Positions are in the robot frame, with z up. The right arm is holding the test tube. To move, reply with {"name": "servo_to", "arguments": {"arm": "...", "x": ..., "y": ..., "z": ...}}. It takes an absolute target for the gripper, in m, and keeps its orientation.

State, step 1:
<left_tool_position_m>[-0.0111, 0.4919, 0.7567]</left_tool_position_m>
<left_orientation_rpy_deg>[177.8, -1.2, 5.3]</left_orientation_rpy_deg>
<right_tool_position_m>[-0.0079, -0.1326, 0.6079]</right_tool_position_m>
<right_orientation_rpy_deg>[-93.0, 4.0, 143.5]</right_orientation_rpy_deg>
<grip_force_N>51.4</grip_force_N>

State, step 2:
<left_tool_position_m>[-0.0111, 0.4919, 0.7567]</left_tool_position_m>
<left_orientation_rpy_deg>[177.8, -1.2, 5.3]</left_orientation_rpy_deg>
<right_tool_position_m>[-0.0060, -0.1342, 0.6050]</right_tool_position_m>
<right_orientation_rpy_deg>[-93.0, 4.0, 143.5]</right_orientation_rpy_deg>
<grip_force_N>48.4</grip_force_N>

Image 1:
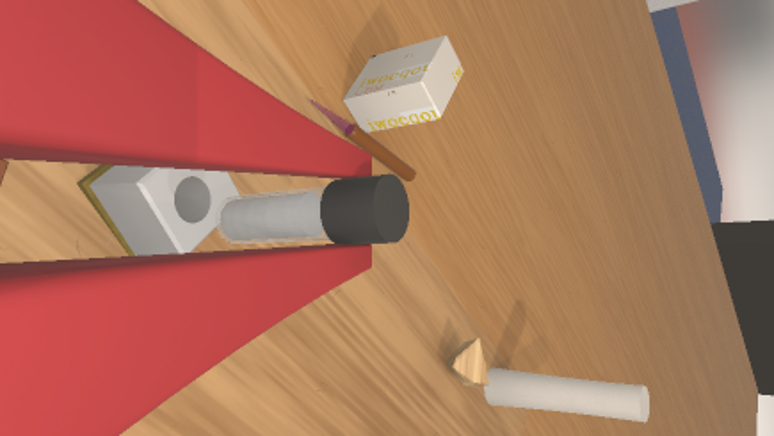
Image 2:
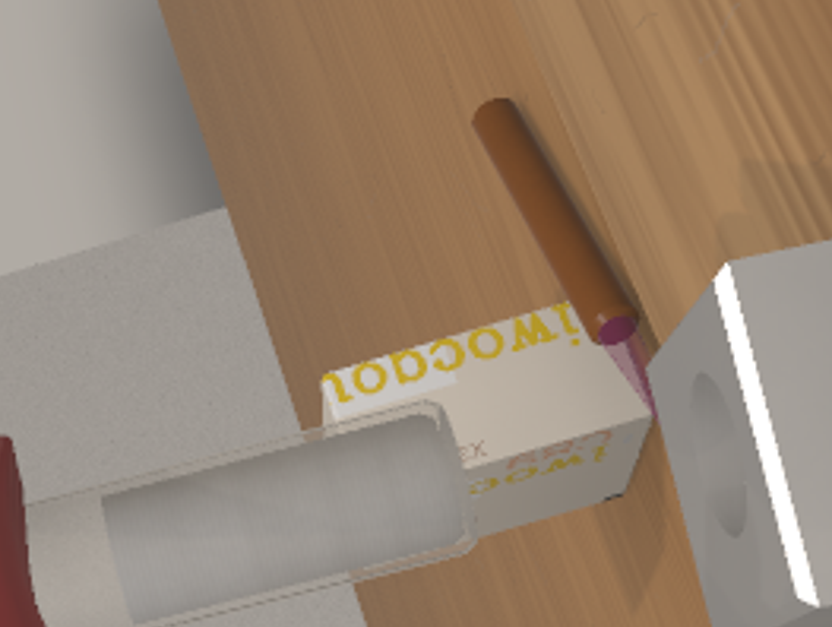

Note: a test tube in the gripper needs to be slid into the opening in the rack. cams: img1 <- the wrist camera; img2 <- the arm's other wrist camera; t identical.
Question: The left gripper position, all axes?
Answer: [-0.0111, 0.4919, 0.7567]

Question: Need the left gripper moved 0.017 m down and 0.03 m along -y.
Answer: {"name": "servo_to", "arguments": {"arm": "left", "x": -0.0111, "y": 0.4619, "z": 0.7397}}
